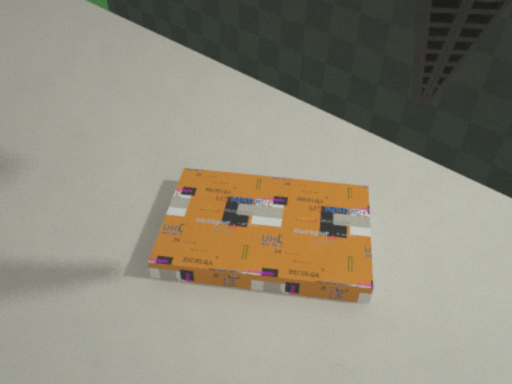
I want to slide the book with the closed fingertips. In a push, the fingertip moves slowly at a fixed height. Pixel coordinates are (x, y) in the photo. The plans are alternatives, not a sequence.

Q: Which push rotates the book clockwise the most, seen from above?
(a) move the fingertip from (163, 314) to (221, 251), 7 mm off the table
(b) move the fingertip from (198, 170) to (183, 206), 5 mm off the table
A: (a)

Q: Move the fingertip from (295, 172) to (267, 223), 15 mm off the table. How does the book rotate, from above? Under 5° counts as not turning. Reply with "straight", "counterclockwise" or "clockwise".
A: straight

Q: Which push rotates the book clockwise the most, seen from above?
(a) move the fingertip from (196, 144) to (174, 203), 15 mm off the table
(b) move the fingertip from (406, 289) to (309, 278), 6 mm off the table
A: (b)

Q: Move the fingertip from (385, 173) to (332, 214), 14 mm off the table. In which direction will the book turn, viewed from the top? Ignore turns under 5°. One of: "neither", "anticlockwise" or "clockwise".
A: clockwise

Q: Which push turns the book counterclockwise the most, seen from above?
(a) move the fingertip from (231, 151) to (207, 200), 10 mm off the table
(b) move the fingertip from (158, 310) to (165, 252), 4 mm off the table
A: (a)
